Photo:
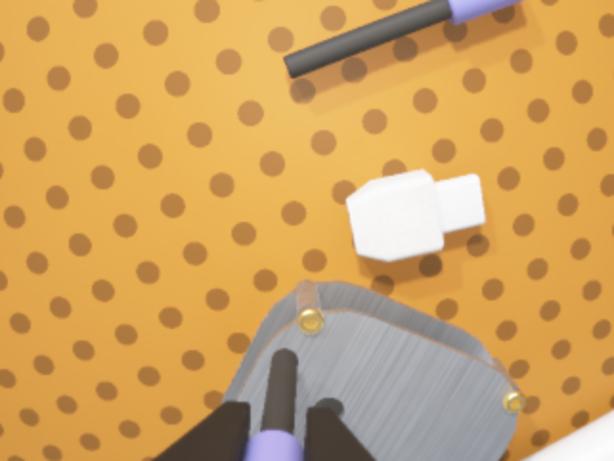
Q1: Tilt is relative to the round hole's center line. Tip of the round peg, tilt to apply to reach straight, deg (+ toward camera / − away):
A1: 5°

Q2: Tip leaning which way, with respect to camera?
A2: Away from the camera.

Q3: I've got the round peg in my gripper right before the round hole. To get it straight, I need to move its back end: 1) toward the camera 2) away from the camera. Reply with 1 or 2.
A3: 2

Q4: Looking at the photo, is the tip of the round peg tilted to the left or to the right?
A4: To the right.

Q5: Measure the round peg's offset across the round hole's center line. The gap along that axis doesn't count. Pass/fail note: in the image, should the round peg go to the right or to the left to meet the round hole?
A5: To the right

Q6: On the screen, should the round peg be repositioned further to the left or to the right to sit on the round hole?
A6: It should be repositioned further to the right.

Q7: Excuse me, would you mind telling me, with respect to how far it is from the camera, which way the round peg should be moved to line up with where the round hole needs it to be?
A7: Farther from the camera

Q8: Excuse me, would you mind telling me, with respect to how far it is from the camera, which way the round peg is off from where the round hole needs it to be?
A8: Too near the camera

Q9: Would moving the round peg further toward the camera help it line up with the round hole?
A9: No
